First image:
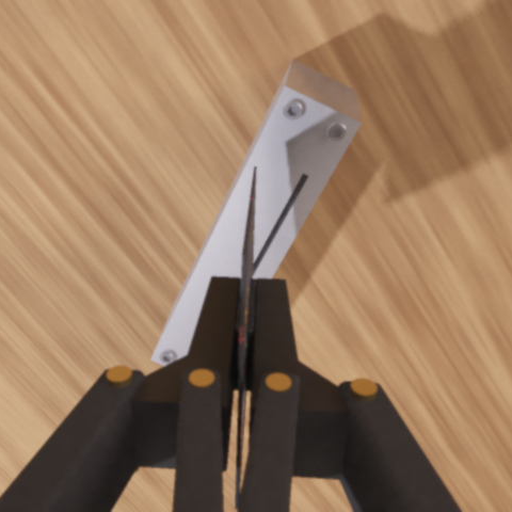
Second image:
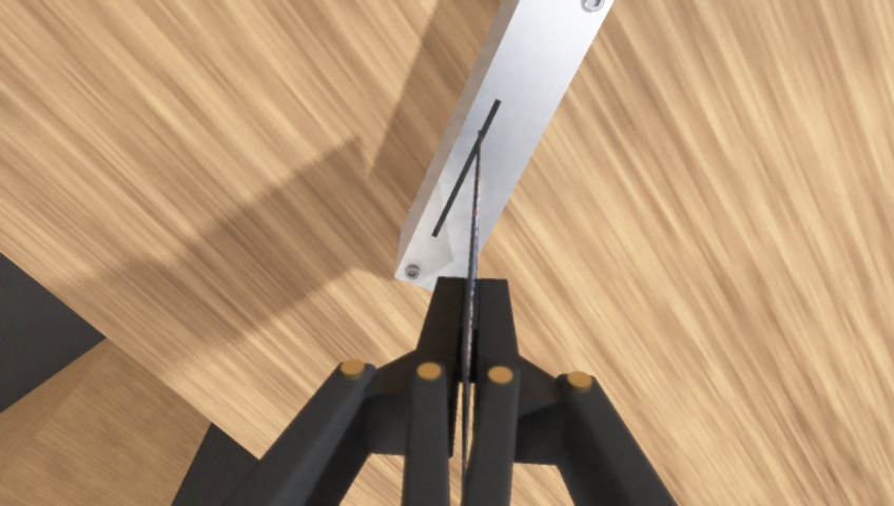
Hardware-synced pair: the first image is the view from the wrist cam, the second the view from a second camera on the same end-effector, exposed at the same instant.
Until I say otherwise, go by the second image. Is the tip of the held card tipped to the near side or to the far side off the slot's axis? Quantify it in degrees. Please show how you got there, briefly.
If it were straight, the held card would be seen about 24° from end-on
It's seen about 34° from end-on
Its back end leans 34 - 24 = 10° to the far side, so its tip points to the near side
Final answer: near side, 10°
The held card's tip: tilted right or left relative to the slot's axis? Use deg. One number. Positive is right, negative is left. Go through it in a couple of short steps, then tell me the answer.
Tip at [477, 204]
50 mm back along its center line: [471, 312]
If it were straight, that would be at [488, 284]
The difference has a component of 20.0 px left
At about 3.89 px/mm, that's 20.0 / 3.89 = 5.1 mm
Its back end leans asin(5.1 / 50) = 6° that way, so its tip points right
Final answer: 6
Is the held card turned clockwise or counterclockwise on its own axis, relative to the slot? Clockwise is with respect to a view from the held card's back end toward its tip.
counterclockwise
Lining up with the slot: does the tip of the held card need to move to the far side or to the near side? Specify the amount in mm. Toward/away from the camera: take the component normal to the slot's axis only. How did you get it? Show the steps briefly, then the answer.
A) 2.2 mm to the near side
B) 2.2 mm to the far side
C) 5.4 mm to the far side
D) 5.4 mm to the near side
The second image: tip at [477, 204], slot at [464, 172]
The first image: tip at [252, 249], slot at [269, 241]
Let g be the gap along the axis, d the offset away from the second image's camera, and s the offset to the right in the second image
s ≈ 3.5 mm
In the second image it looks 10.8 mm out along the axis: 0.36 g + 0.93 d - 0.02 s = 10.8
In the first image it looks 3.8 mm out along the axis: 0.47 g - 0.86 d + 0.22 s = 3.8
Solving: g = 16.3 mm, d = 5.4 mm
Final answer: D
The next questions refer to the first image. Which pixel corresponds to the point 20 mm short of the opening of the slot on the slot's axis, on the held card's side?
[263, 269]
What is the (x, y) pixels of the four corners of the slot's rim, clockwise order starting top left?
[302, 173], [308, 176], [239, 300], [234, 297]
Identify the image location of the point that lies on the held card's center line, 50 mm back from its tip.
[247, 313]
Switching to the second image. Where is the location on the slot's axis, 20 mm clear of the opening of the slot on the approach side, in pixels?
[466, 194]
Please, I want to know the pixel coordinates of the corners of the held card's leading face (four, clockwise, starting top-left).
[478, 134], [481, 134], [477, 263], [475, 263]
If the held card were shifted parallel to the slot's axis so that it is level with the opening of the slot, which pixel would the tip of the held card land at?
[475, 185]
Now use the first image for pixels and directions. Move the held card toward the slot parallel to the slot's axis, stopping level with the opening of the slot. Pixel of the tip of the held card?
[258, 227]
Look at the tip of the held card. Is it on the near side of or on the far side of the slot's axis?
near side
